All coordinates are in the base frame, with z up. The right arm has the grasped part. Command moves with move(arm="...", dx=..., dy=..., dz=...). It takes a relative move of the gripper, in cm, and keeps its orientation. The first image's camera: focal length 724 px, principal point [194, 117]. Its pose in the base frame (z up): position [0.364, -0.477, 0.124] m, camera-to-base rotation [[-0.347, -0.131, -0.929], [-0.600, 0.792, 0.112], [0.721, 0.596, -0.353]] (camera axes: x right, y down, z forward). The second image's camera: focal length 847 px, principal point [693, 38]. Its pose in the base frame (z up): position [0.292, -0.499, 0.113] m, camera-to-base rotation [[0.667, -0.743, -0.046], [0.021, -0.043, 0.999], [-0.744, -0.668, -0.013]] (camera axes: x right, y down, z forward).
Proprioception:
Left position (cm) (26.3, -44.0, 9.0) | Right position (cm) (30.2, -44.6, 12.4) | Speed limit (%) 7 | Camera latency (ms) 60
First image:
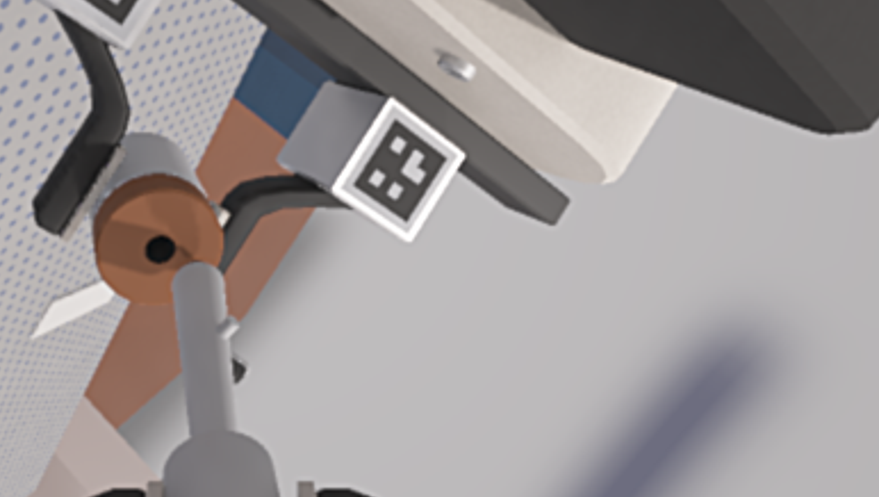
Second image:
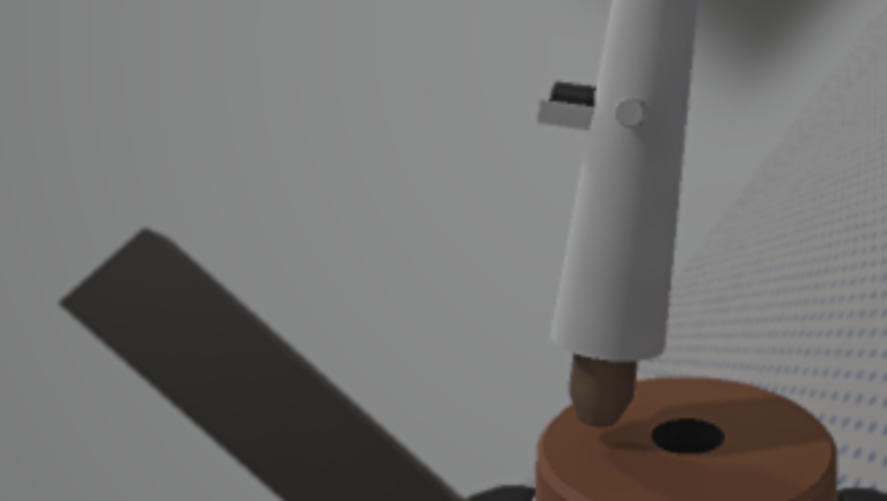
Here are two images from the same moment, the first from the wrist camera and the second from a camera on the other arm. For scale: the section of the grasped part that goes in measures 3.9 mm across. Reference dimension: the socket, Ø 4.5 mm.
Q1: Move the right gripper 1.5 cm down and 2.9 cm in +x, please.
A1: move(arm="right", dx=2.9, dy=0.0, dz=-1.5)

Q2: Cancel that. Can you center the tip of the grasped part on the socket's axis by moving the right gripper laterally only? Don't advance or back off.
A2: move(arm="right", dx=0.3, dy=0.1, dz=-0.4)
